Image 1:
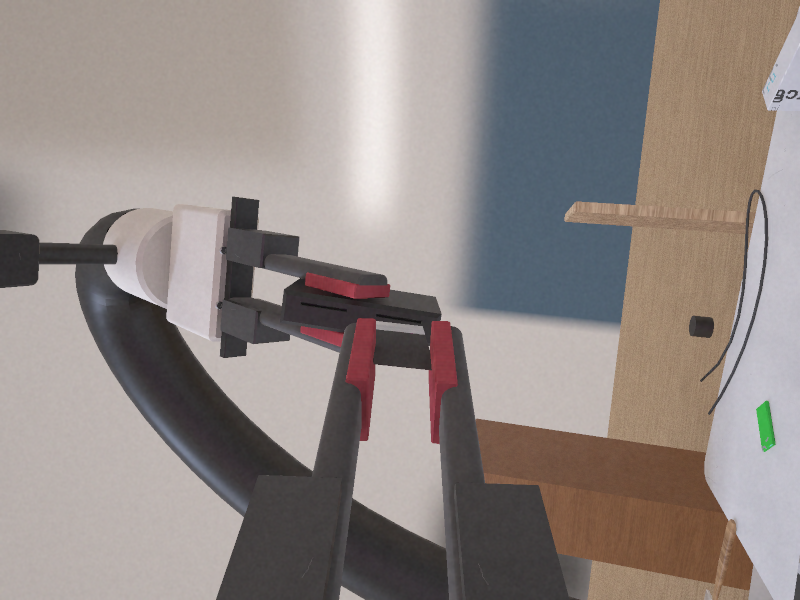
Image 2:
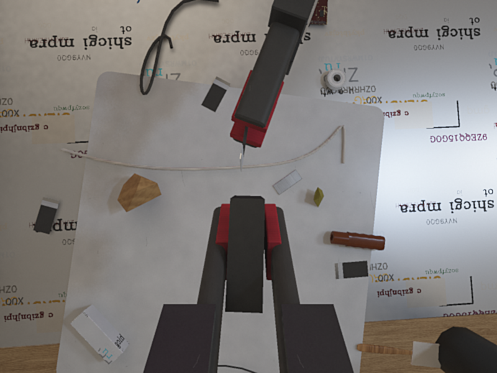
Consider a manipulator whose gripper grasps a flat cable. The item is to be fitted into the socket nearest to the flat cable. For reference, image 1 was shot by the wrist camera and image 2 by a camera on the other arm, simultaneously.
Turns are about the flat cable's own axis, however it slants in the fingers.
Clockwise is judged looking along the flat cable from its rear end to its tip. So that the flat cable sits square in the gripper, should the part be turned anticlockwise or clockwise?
anticlockwise
